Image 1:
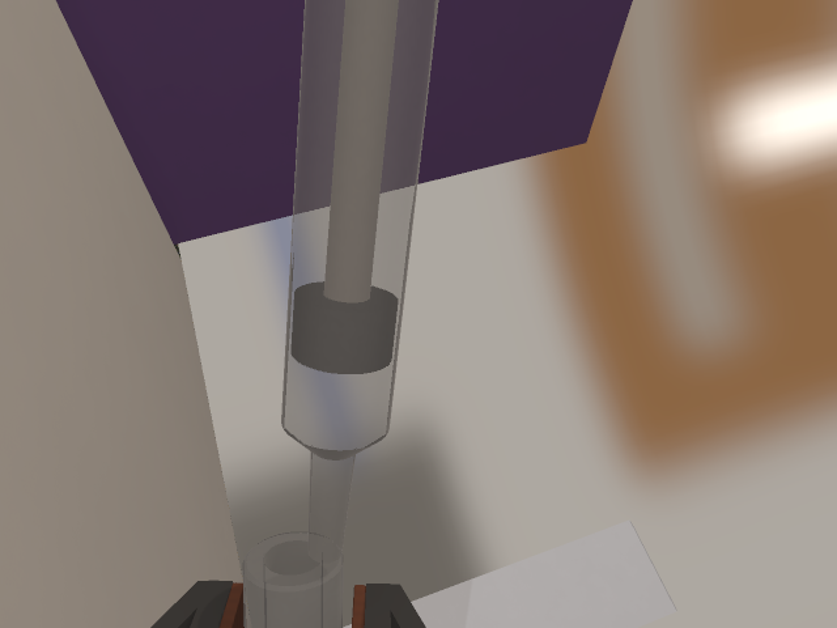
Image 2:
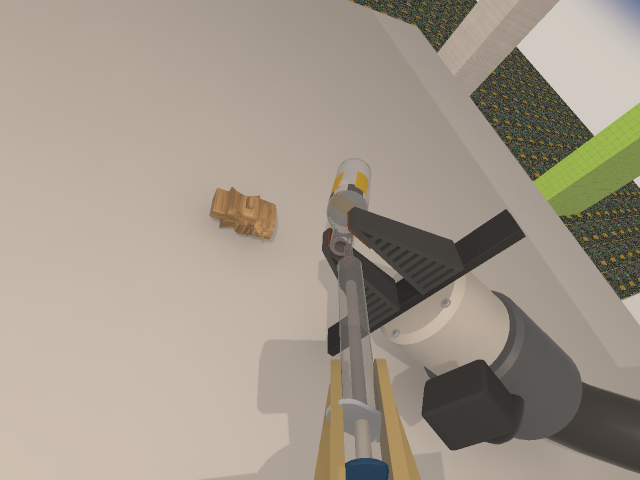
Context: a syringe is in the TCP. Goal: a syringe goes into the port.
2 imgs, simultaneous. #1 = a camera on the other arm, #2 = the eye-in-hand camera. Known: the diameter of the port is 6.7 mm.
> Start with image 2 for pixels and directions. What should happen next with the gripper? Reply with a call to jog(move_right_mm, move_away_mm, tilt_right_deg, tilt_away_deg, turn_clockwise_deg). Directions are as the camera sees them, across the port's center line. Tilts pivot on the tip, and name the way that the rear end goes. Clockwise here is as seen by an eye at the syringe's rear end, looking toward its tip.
jog(-3.7, 1.8, -7, 0, 0)
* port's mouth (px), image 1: (293, 557)
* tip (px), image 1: (324, 551)
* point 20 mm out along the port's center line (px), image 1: (292, 388)
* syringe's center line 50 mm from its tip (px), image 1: (366, 66)
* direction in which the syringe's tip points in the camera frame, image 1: [-0.11, 0.95, 0.30]
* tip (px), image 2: (348, 247)
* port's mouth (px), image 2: (340, 246)
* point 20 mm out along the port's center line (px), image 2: (336, 269)
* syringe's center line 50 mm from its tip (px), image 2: (353, 317)
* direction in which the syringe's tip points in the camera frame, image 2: [0.02, -0.53, 0.85]
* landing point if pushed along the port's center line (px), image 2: (348, 245)
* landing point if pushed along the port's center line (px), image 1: (324, 567)
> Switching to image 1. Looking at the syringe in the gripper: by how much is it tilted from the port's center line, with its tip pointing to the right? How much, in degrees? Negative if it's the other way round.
-4
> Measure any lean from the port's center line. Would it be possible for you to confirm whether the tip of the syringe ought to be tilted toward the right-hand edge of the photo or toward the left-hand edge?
It ought to be tilted toward the right-hand edge.
